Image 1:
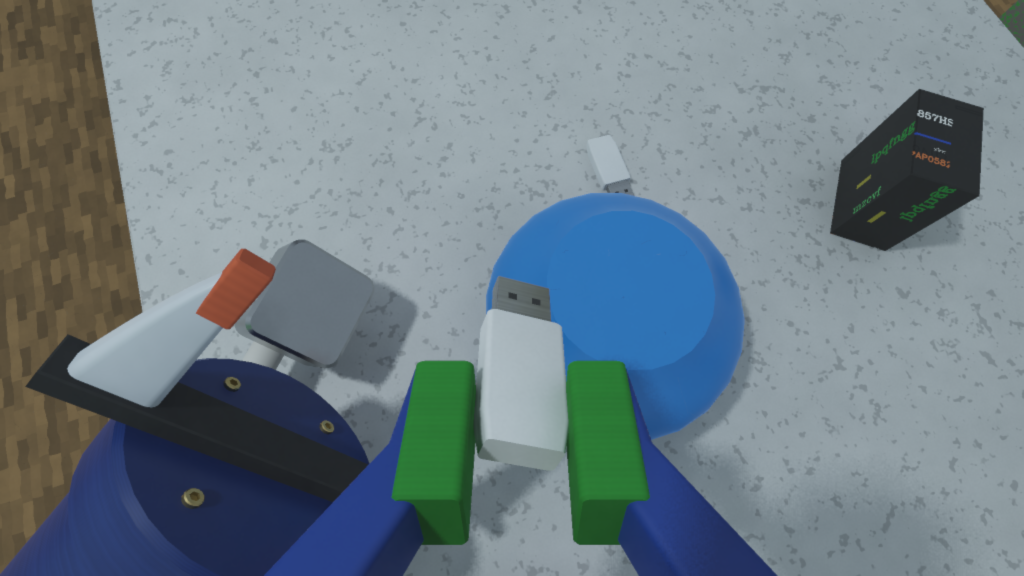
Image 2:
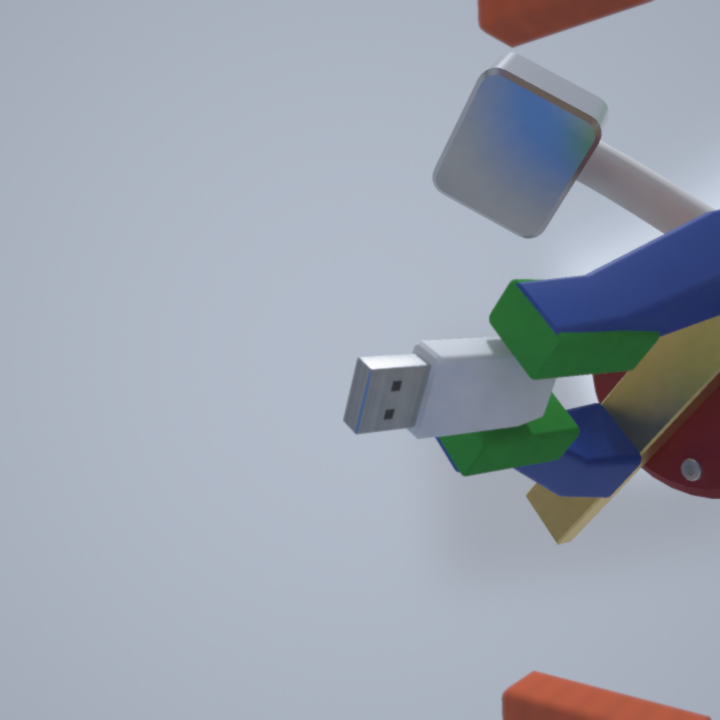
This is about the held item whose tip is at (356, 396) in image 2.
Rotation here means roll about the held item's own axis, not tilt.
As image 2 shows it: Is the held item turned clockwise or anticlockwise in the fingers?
Anticlockwise

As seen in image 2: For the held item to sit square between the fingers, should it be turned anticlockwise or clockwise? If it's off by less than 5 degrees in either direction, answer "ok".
Clockwise

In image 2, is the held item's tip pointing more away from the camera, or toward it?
Toward
